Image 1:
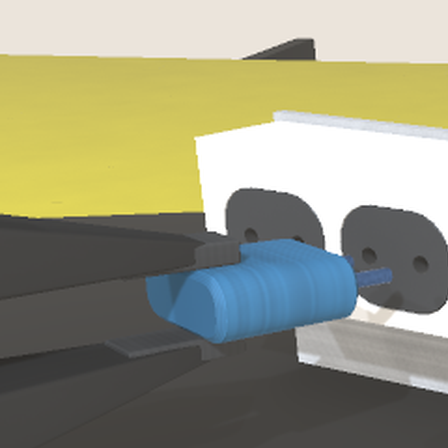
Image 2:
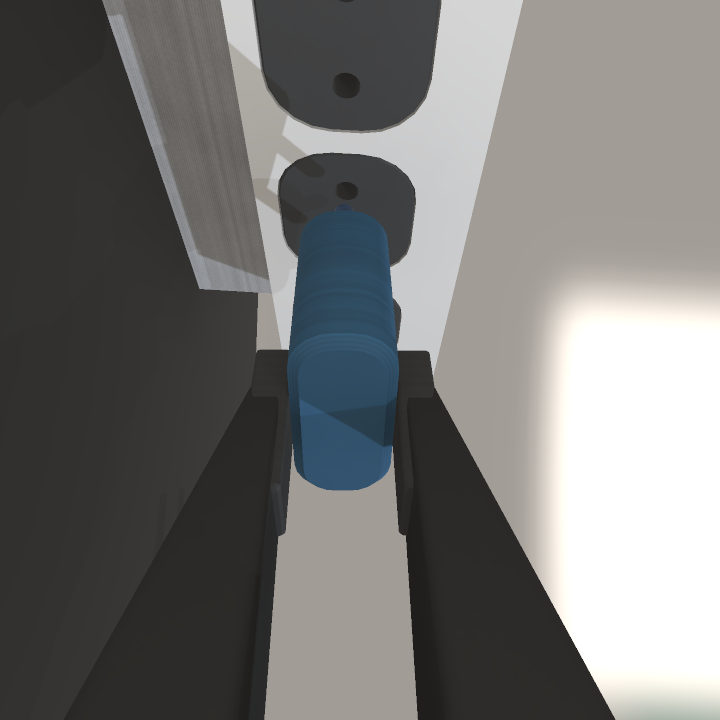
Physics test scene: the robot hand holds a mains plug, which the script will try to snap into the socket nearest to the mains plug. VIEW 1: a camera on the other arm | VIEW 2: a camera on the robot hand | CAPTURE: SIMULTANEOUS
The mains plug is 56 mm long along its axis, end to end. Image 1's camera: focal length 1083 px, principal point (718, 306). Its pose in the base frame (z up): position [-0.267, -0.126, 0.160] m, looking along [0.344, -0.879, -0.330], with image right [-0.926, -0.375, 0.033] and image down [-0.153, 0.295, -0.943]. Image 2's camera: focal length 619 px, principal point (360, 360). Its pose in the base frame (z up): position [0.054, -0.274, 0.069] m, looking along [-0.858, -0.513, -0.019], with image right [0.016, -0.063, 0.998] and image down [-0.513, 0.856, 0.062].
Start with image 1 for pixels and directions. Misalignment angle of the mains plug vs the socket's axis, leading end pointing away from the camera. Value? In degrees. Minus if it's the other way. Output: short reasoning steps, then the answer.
If it were straight, the mains plug would be seen about 43° from end-on
It's seen about 57° from end-on
Its tail end leans 57 - 43 = 14° farther from the camera, so its leading end points closer to the camera
Answer: -14
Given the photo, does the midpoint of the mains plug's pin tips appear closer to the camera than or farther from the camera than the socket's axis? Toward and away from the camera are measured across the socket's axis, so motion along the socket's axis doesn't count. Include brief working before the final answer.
Image 1: leading end at (369, 268), socket at (394, 260)
Image 2: leading end at (343, 247), socket at (346, 219)
Let g be the gap along the axis, d the offset away from image 1's camera, and s the offset downward in image 1
s ≈ -0.6 mm
In image 1 it looks 7.4 mm out along the axis: 0.67 g + 0.75 d = 7.4
In image 2 it looks 6.4 mm out along the axis: 0.73 g - 0.6 d + 0.34 s = 6.4
Solving: g = 9.9 mm, d = 1.0 mm
Answer: Farther
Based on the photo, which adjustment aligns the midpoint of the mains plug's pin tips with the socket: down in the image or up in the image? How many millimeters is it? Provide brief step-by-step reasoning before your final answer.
Leading end at (369, 268), socket at (394, 260)
Gap along the axis ≈ 9.9 mm
Pushed straight in, it lands at (391, 259)
Its miss has a component of 2.0 px up in the image
Scale that way ≈ 3.33 px/mm
Offset = 2.0 / 3.33 = 0.6 mm
Answer: 0.6 mm down
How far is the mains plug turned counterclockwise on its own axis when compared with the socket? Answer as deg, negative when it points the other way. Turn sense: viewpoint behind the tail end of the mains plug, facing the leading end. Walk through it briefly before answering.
Across its leading end, its midline runs from (369, 261) to (369, 275)
Matched to the socket, that would run from (369, 261) to (369, 275)
So it's rolled about 0°
Answer: 0
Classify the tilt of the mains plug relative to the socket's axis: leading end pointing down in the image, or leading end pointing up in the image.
Down
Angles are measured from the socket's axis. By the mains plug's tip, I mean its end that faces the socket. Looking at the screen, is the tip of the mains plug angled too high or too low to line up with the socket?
Too low
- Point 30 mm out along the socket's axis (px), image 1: (326, 288)
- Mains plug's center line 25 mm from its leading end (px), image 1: (292, 281)
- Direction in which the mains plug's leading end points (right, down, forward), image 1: [0.62, -0.17, 0.77]
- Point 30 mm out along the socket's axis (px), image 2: (336, 319)
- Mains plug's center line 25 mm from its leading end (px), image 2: (343, 313)
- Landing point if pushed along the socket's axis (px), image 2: (346, 216)
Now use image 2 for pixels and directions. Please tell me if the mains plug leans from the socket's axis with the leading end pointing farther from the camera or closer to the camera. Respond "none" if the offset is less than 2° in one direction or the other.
Farther
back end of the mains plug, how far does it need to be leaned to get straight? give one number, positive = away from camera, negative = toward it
+17°
